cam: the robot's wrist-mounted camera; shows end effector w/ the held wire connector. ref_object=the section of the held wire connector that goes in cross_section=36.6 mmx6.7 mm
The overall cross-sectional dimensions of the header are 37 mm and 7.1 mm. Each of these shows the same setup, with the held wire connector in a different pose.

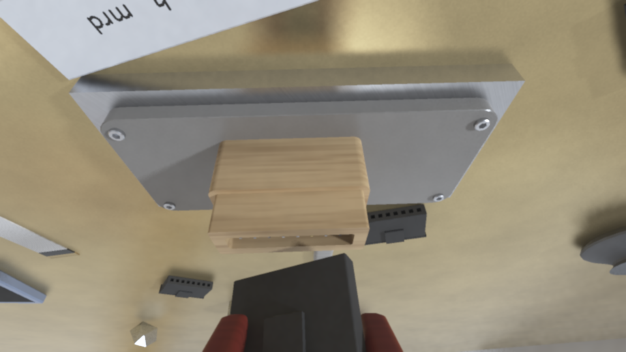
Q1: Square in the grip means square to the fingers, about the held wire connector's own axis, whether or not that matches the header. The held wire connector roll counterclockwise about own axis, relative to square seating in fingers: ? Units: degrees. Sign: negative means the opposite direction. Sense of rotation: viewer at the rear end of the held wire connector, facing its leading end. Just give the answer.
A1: 24.5
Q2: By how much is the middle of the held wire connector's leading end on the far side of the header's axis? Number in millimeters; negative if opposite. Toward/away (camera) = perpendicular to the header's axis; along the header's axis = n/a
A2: 6
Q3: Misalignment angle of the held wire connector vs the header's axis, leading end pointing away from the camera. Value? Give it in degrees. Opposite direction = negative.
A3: 3.4
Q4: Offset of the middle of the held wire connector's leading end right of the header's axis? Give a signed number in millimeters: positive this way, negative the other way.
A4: 0
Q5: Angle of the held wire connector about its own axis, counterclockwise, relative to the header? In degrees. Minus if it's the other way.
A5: 24.3
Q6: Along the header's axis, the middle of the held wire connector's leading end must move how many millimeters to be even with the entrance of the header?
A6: 7 mm

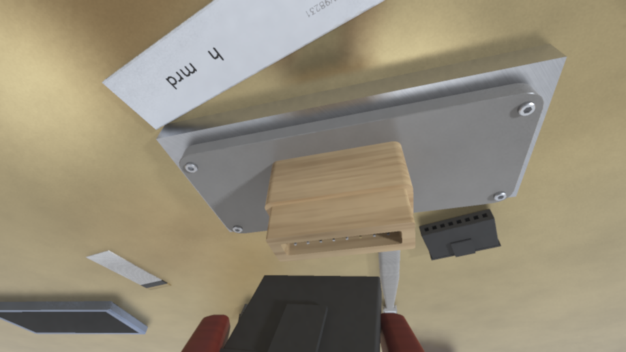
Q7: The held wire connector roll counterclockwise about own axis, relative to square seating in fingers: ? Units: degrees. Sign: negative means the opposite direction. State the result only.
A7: 9.9
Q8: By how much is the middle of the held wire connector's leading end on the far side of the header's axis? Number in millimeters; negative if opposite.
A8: 8
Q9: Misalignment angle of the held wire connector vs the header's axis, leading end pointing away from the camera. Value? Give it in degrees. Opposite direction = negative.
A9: 23.8
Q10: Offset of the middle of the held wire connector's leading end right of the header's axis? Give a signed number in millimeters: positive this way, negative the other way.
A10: -6
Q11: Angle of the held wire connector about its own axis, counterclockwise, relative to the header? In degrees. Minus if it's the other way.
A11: -0.4
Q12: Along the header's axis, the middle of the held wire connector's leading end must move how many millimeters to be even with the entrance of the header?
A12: 9 mm

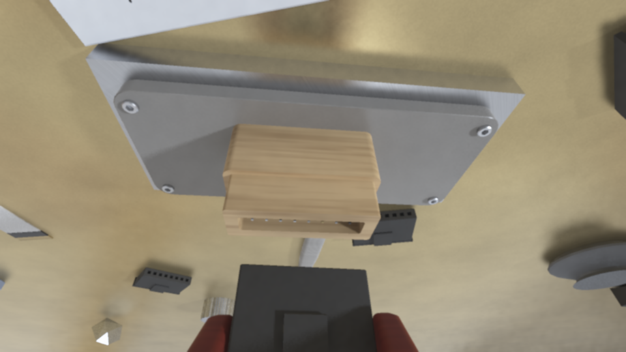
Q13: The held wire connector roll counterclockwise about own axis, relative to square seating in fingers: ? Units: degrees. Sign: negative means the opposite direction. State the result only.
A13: -9.2
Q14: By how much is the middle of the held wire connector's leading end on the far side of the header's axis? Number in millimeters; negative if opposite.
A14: 8
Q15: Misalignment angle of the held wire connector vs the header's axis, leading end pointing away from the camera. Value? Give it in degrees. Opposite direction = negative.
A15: 1.0
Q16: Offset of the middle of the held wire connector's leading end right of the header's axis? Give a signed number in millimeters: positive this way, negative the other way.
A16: 1
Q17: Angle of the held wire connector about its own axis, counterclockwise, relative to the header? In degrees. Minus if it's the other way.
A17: -2.8
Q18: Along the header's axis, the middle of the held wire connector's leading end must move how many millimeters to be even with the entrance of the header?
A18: 11 mm

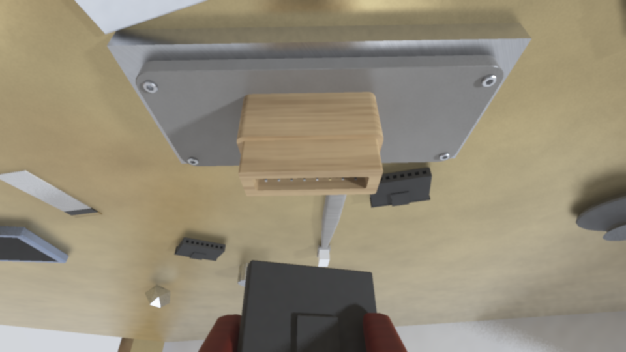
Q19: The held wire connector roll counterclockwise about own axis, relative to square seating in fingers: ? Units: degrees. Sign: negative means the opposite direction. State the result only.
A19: -19.9
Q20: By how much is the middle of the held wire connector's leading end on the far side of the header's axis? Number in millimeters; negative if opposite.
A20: 6
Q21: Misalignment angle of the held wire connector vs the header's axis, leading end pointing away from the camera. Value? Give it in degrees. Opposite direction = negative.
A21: 0.4
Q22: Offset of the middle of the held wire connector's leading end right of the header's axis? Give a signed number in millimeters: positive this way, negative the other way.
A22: 0
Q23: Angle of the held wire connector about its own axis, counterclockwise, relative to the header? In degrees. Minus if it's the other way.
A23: -19.9
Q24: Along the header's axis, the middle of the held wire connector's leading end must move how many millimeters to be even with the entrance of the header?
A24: 26 mm

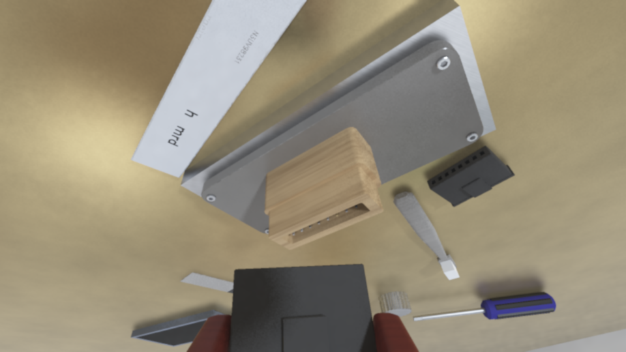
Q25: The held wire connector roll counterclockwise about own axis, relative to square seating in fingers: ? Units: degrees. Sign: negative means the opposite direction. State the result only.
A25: -8.3
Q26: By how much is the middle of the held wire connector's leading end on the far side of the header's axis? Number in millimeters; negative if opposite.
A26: -17
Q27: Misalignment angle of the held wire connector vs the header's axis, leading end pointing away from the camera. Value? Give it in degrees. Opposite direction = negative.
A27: -9.6
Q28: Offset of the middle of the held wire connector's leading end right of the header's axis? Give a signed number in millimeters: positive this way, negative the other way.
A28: -9
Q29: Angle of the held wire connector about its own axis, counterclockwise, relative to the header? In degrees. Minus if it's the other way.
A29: -42.4
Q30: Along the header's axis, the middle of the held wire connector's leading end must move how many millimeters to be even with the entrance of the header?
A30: 24 mm

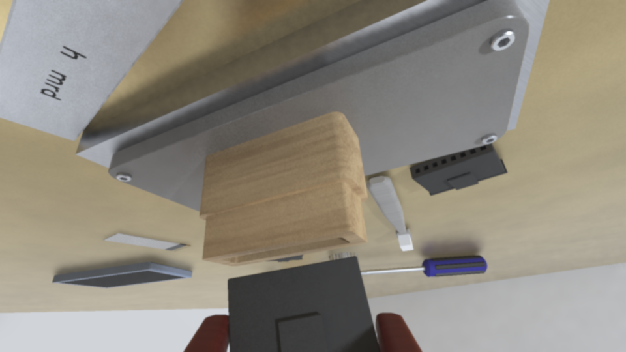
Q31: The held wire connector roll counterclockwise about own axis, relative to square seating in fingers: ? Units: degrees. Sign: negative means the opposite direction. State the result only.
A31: 0.1
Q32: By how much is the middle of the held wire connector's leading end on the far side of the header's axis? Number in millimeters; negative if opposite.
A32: 6
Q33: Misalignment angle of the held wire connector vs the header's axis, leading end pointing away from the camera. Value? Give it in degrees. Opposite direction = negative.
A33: 3.6
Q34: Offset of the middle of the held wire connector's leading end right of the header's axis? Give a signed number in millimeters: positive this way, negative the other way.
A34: 3
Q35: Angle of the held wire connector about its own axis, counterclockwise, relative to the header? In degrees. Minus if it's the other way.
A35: -24.9
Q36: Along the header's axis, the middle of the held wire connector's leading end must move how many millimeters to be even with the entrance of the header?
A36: 4 mm

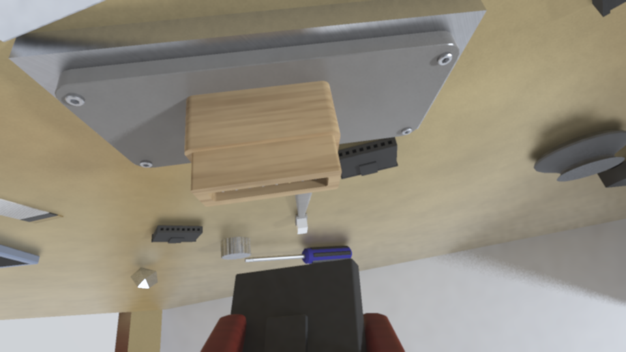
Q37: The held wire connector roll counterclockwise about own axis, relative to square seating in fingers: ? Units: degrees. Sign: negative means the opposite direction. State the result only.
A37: 21.3
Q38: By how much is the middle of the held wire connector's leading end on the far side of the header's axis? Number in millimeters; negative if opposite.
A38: 3
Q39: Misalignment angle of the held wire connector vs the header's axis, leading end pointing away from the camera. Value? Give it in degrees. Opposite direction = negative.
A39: 9.1
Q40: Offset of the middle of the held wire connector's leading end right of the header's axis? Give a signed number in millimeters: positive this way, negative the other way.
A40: 5
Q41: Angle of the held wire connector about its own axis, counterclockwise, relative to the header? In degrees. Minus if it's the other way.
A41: 21.3
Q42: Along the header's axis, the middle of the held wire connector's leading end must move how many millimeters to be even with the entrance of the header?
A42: 25 mm

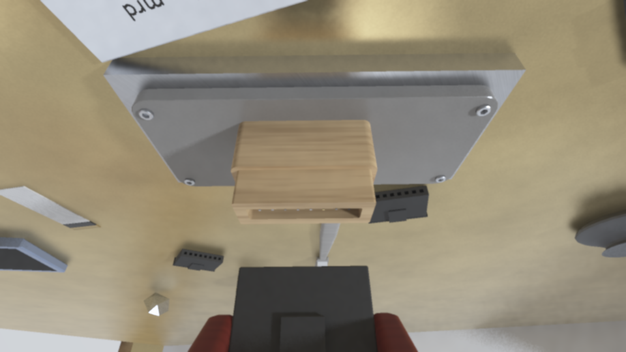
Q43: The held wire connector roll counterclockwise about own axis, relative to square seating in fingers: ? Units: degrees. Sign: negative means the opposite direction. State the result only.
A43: 0.0
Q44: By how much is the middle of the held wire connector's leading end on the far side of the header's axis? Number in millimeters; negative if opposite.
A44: 0
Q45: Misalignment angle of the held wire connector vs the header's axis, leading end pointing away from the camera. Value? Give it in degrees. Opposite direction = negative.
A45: 0.0
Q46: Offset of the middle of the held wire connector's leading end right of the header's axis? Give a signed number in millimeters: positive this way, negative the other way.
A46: 0
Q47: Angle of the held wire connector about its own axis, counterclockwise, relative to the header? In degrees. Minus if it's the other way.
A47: 0.0
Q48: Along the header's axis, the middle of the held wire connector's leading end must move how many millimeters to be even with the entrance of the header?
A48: 18 mm
